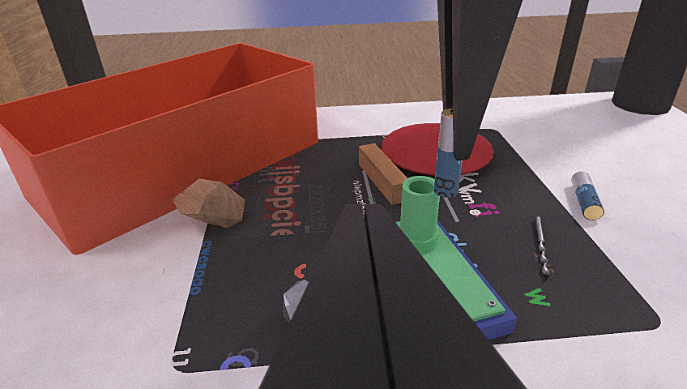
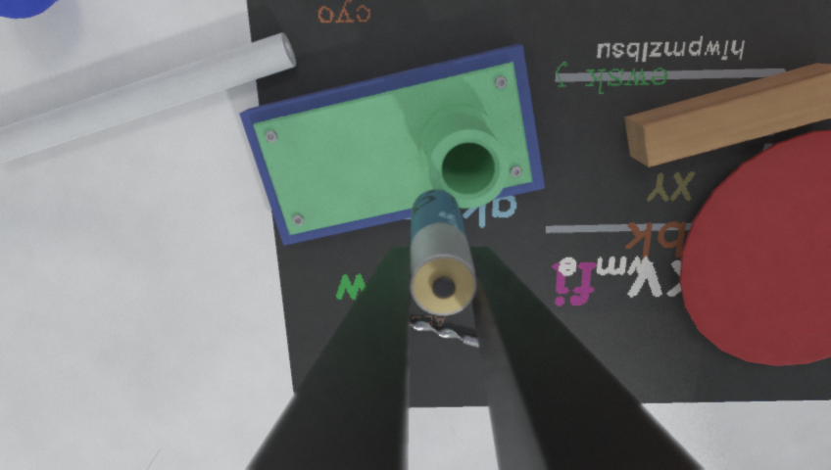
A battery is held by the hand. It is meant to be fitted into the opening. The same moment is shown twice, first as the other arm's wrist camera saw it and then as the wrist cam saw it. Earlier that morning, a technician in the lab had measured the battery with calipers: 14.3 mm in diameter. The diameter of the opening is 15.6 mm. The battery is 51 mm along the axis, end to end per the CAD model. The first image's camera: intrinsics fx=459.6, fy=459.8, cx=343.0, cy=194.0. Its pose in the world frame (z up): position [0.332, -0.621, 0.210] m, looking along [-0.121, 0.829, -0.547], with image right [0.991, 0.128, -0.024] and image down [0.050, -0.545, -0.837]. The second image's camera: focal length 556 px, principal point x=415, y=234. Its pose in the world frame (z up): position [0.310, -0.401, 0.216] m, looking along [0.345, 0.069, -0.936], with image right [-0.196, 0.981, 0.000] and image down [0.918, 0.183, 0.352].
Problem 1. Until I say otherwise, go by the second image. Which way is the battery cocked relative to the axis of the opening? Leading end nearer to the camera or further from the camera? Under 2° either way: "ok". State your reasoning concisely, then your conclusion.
If it were straight, the battery would be seen about 18° from end-on
It's seen about 18° from end-on
Its rear end leans 18 - 18 = 0°
=> ok
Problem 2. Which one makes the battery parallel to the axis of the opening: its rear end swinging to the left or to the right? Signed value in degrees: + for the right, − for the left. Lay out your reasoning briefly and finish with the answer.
Leading end at x=435, y=212
50 mm back along its center line: x=443, y=286
If it were straight, that would be at x=443, y=286
The difference has a component of 0.0 px to the right
At about 4.73 px/mm, that's 0.0 / 4.73 = 0.0 mm
Its rear end leans asin(0.0 / 50) = 0° that way
=> 0
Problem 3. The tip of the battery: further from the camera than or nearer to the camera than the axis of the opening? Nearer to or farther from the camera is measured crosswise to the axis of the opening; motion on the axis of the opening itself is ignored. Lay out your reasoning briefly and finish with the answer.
The second image: leading end at x=435, y=212, opening at x=468, y=169
The first image: leading end at x=445, y=191, opening at x=421, y=185
Let g be the gap along the axis, d the offset away from the second image's camera, and s the offset to the right in the second image
s ≈ -12.0 mm
In the second image it looks 8.2 mm out along the axis: 0.26 g + 0.96 d + 0.14 s = 8.2
In the first image it looks -2.3 mm out along the axis: 0.85 g + 0.24 d + 0.47 s = -2.3
Solving: g = 1.1 mm, d = 10.0 mm
=> further
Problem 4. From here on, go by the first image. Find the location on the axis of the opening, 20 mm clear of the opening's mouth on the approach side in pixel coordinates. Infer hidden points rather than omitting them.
x=423, y=156
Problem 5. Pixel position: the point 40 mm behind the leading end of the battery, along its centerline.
x=452, y=130
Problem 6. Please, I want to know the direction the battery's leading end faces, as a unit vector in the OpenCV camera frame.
[0.02, 0.84, 0.55]
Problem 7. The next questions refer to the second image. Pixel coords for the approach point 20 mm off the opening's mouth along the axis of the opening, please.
x=475, y=188
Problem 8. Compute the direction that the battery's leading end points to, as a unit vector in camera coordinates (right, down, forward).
[0.00, -0.35, 0.94]
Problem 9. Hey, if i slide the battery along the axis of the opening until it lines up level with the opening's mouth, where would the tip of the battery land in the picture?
x=435, y=211
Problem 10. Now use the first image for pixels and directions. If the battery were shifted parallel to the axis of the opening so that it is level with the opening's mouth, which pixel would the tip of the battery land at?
x=445, y=192
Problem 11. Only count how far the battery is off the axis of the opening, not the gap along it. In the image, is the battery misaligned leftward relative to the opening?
No
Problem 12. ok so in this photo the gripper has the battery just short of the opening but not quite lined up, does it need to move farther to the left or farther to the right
farther to the left
